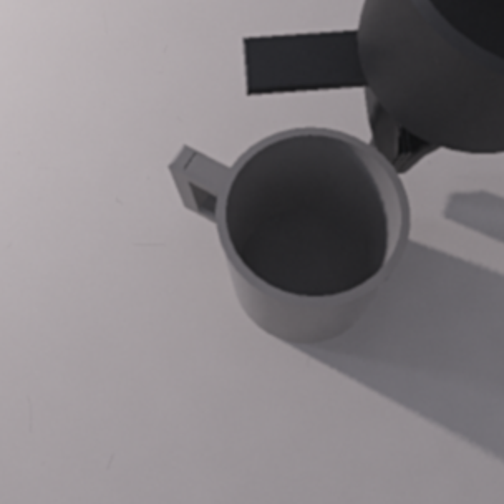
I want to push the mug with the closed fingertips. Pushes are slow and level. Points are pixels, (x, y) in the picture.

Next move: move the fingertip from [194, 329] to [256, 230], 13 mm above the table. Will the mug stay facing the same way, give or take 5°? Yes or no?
No
